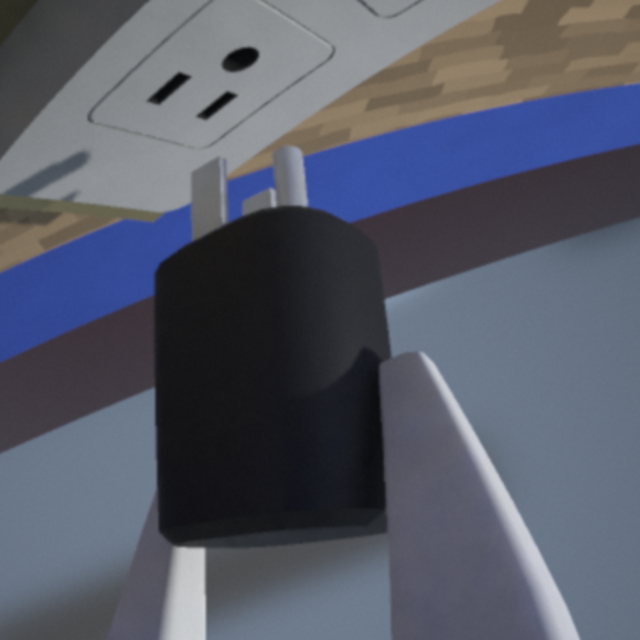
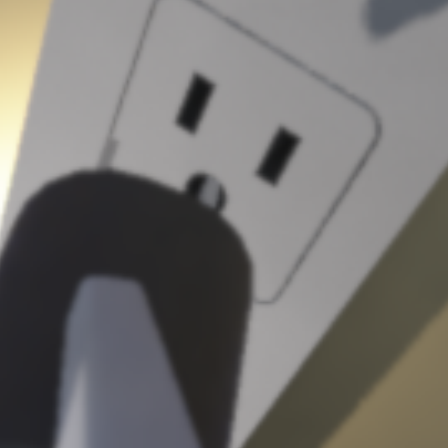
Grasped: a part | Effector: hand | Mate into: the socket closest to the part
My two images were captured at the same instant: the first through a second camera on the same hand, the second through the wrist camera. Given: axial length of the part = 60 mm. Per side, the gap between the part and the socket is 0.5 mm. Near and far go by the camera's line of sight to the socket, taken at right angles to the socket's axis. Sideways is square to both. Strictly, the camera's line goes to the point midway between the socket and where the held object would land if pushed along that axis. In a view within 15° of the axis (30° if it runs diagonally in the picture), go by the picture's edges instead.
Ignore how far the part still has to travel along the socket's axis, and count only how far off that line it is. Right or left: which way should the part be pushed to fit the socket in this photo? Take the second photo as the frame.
It should be pushed to the right.

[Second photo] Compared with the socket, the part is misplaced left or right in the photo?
Left

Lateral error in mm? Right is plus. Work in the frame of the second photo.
-3 mm

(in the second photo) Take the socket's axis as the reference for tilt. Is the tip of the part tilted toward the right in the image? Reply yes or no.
no

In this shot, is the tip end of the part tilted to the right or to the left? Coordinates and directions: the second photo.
It's tilted to the left.

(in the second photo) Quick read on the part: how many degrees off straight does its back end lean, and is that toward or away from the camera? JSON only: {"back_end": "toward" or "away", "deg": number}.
{"back_end": "toward", "deg": 13.6}

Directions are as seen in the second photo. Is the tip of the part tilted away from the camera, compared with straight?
Yes
